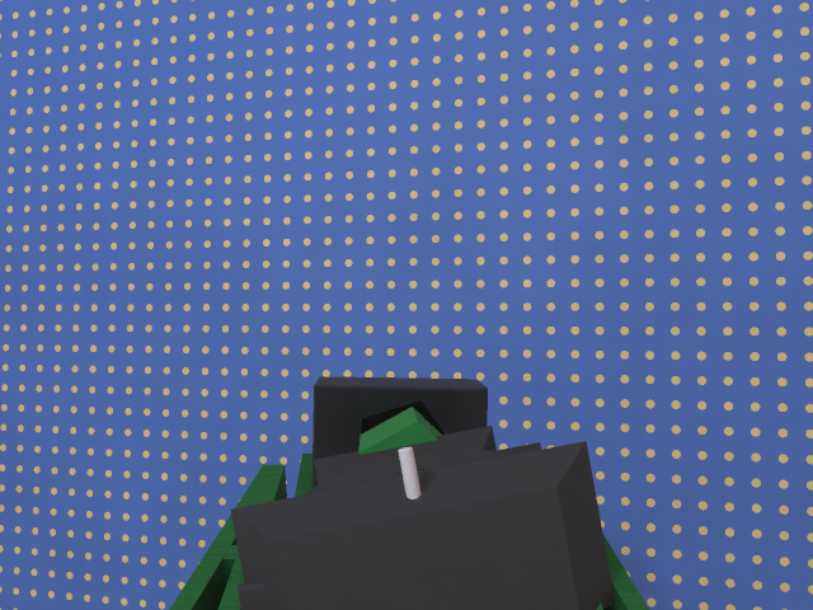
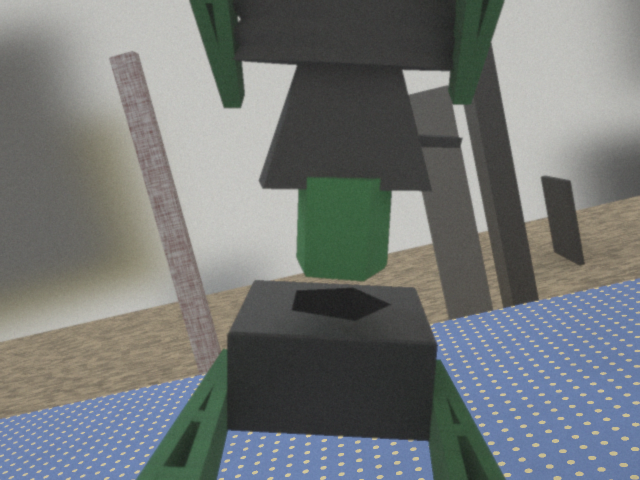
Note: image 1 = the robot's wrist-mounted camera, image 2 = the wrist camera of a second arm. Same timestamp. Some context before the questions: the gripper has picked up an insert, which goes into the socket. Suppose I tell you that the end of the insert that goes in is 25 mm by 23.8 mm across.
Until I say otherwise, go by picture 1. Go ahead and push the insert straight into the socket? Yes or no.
No. Roll the insert 11.6° clockwise, as seen from its back end. Then push it straight in.
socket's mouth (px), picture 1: (403, 450)
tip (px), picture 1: (405, 455)
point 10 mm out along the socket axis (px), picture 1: (405, 457)
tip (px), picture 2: (339, 268)
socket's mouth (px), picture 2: (337, 301)
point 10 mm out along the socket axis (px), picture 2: (339, 266)
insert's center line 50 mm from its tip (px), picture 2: (348, 74)
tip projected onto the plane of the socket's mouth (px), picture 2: (337, 301)
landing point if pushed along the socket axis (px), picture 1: (404, 448)

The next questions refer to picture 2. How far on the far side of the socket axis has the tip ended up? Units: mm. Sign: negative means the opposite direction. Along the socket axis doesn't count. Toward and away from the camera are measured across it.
0.6
